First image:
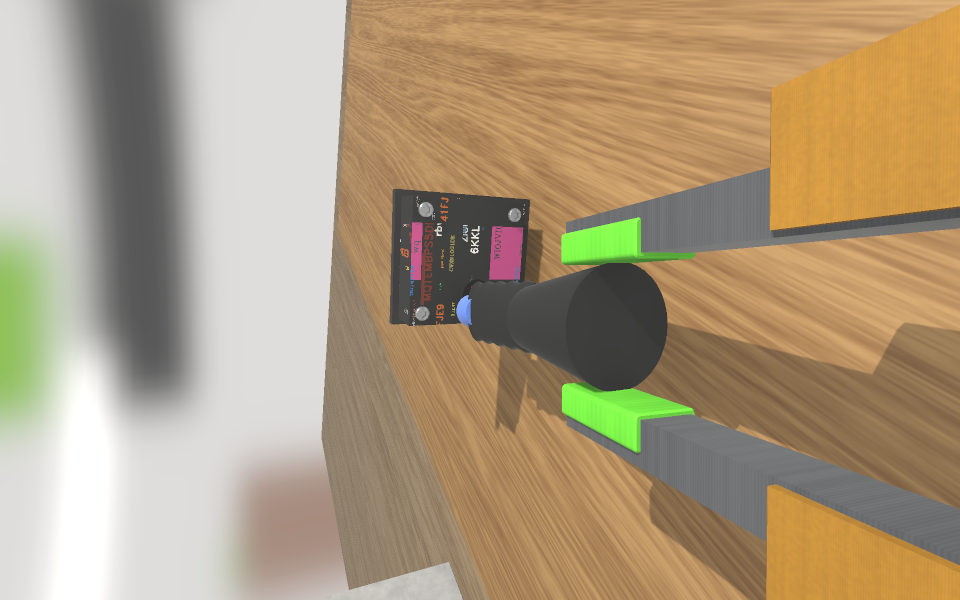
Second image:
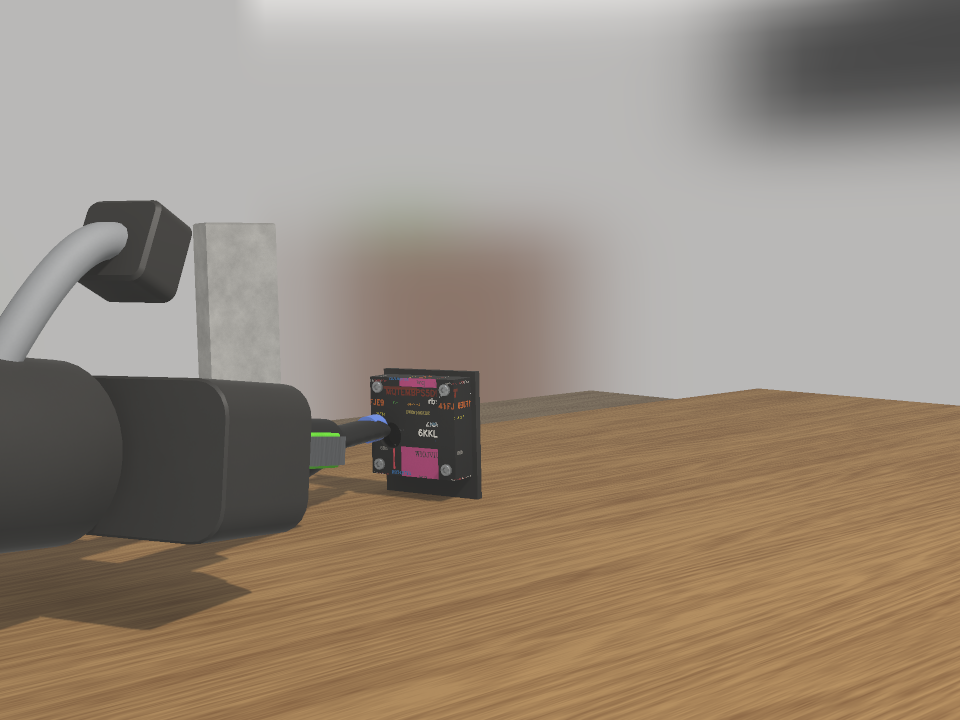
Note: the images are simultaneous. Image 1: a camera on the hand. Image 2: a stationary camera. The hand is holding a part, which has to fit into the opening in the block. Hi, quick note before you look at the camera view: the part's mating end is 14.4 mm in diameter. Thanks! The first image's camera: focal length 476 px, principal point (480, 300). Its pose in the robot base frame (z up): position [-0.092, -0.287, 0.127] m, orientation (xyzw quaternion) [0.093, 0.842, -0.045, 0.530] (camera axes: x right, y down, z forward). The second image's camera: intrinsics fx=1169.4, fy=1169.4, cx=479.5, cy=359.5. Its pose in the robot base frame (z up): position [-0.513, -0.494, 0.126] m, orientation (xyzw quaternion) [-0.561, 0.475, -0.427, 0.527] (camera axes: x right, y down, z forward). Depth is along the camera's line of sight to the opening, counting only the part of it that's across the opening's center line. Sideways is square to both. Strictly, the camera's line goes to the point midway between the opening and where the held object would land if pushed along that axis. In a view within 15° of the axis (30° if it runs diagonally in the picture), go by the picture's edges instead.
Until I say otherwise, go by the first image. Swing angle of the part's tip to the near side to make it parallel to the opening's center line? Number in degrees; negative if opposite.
+3.6

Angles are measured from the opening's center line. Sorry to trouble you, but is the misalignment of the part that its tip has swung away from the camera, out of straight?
Yes

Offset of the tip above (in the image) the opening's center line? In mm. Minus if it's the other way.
-7.5

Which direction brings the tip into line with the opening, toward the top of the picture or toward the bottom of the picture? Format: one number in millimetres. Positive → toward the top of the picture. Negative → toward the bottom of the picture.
+7.5

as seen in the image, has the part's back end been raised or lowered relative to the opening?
it's been raised.

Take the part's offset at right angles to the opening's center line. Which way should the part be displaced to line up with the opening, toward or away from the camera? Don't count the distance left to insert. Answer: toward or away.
away

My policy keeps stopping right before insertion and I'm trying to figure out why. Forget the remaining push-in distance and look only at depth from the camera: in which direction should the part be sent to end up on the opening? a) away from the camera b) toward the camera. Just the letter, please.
a
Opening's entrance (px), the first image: (477, 295)
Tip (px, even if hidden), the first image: (470, 310)
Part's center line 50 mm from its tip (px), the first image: (529, 317)
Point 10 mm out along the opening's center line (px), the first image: (487, 299)
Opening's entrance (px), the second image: (390, 435)
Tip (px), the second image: (376, 427)
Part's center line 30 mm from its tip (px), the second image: (349, 434)
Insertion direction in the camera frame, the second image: [0.54, -0.08, 0.84]
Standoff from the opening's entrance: 3.5 mm
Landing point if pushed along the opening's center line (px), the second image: (380, 426)
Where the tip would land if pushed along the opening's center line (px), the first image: (467, 309)

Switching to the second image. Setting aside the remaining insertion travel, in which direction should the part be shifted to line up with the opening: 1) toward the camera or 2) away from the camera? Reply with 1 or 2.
1

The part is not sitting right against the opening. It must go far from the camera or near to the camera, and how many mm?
Near to the camera, by 5.1 mm.

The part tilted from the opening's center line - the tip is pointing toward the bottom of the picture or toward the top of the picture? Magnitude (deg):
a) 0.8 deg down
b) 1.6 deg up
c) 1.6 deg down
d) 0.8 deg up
b

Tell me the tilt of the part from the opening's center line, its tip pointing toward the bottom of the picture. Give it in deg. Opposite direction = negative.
-1.6
